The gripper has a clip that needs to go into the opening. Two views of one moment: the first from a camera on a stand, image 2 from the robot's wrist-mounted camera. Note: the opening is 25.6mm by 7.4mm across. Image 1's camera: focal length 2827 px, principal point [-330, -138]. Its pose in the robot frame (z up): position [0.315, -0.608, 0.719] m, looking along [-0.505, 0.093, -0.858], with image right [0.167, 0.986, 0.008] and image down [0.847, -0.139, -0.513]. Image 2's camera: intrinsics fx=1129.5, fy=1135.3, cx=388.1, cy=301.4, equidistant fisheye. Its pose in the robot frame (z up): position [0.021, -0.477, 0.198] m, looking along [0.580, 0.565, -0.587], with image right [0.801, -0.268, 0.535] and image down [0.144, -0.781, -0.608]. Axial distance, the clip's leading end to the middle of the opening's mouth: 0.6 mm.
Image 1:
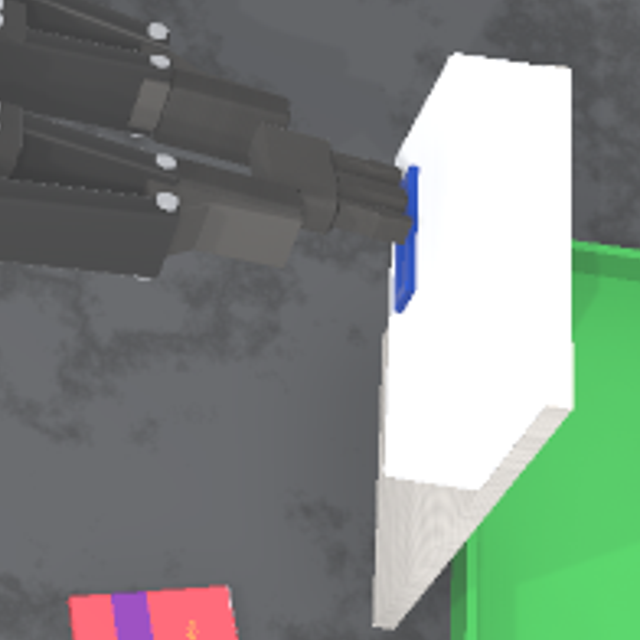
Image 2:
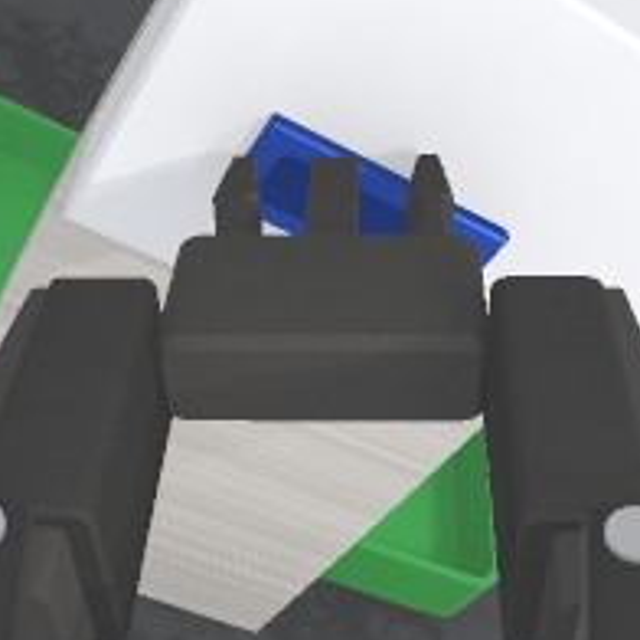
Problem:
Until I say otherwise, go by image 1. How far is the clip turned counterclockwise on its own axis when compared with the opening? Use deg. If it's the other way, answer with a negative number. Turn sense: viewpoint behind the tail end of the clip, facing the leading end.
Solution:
32
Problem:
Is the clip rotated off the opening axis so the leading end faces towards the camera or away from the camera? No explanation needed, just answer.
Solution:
Away
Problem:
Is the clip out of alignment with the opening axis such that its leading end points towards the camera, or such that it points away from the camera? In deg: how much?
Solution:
Away, 4°
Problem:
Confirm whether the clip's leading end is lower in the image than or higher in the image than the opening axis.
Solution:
Higher
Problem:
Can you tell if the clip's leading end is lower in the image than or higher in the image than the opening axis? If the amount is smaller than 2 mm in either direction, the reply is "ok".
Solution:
Higher
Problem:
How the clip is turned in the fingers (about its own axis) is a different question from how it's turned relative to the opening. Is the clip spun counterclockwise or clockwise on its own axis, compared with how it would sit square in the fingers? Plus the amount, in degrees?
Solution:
0°
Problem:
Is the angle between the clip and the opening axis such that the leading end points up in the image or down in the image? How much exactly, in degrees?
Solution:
Down, 6°
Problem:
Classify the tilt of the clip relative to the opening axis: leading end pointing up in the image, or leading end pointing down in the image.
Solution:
Down
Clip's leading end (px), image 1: [403, 206]
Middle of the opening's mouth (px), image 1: [401, 237]
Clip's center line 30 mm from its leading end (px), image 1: [274, 173]
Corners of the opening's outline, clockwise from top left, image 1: [406, 180], [403, 283], [395, 296], [399, 193]
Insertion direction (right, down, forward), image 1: [0.99, 0.14, -0.08]
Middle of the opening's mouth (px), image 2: [366, 222]
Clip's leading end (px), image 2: [336, 181]
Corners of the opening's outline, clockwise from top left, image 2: [282, 151], [477, 248], [441, 287], [251, 196]
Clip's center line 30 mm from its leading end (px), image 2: [323, 356]
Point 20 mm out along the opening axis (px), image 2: [362, 351]
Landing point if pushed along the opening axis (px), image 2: [336, 178]
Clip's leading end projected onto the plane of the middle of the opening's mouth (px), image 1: [405, 207]
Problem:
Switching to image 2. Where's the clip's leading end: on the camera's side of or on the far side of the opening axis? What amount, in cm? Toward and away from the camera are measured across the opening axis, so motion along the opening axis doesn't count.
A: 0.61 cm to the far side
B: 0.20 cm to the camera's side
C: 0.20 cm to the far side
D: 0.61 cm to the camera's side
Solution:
D
